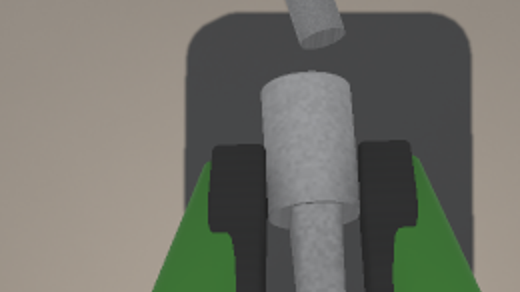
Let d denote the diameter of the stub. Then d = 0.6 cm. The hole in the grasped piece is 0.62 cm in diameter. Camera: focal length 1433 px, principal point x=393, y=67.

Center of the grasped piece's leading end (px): x=305, y=88
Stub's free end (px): x=322, y=38
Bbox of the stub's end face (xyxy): [300, 27, 345, 49]
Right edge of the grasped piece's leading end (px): x=349, y=83
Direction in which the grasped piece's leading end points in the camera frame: [-0.09, -0.91, 0.39]
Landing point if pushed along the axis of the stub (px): x=292, y=46
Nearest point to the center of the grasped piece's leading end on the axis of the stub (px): x=336, y=79
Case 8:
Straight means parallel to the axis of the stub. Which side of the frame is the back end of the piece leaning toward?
Left
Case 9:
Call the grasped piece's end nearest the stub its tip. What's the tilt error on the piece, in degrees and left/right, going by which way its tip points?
13° right
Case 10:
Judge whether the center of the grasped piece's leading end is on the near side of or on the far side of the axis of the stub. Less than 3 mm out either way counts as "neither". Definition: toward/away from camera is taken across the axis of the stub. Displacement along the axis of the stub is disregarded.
neither
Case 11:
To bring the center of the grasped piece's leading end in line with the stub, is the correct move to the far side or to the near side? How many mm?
1 mm to the far side
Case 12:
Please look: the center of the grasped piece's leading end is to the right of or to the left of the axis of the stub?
Left
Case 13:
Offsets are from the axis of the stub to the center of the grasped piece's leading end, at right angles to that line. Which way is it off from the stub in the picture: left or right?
Left
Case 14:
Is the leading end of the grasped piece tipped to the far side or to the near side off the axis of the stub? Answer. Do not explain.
Far side
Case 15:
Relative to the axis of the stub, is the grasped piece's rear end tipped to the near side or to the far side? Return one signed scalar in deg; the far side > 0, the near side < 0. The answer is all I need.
-5
